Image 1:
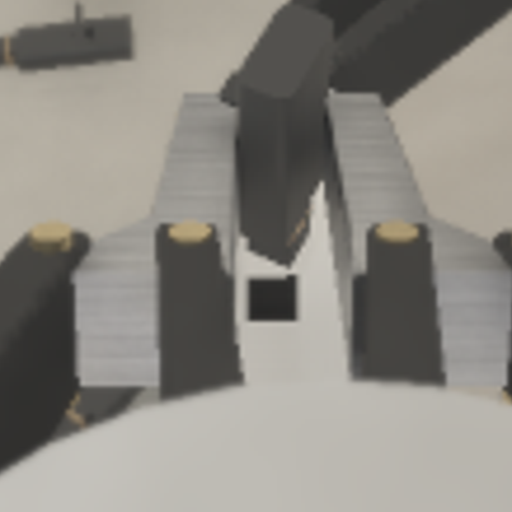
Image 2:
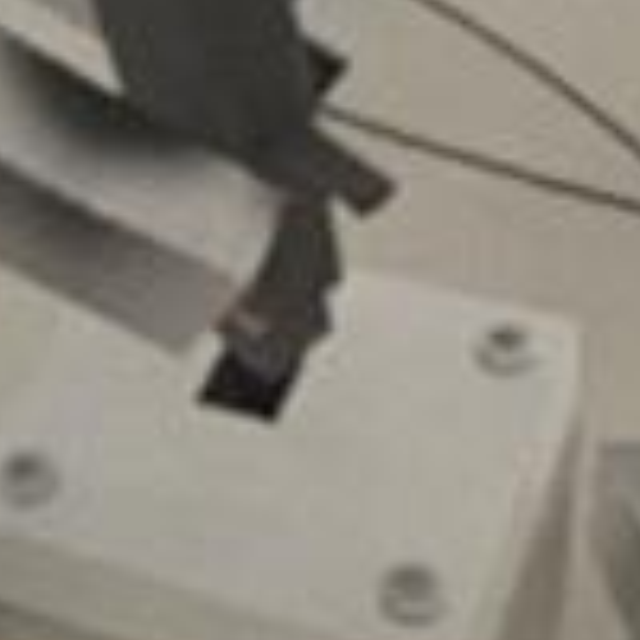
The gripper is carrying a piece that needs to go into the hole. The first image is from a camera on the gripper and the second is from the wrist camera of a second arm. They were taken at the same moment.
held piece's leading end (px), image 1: (278, 242)
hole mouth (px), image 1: (272, 298)
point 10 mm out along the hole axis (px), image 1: (269, 267)
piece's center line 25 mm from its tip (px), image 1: (281, 156)
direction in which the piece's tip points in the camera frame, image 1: [0.00, 0.63, 0.78]
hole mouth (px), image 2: (250, 379)
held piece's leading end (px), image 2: (274, 334)
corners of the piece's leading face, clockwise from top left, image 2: (214, 337), (277, 285), (335, 331), (271, 385)
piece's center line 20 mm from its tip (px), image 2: (237, 188)
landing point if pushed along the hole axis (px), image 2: (285, 403)
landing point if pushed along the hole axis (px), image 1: (281, 276)
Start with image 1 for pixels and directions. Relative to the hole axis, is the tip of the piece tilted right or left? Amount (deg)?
3° left
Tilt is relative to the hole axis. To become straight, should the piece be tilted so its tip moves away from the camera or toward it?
It should be tilted so its tip moves toward the camera.
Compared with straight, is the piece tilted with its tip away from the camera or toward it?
It's tilted with its tip away from the camera.
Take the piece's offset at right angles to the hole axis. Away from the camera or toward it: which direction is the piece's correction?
Toward the camera.
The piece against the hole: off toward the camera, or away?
away
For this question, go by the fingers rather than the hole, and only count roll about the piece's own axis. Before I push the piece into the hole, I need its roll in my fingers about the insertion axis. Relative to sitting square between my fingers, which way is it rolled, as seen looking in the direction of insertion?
Clockwise
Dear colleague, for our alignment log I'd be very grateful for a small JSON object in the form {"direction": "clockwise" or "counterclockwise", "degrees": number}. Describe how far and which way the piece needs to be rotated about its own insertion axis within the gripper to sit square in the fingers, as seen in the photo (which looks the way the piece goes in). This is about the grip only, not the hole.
{"direction": "counterclockwise", "degrees": 26}
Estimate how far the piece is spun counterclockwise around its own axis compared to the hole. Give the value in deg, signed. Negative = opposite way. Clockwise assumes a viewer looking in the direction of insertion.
-26
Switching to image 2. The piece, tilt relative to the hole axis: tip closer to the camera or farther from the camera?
farther
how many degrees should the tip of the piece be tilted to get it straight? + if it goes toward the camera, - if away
+2°
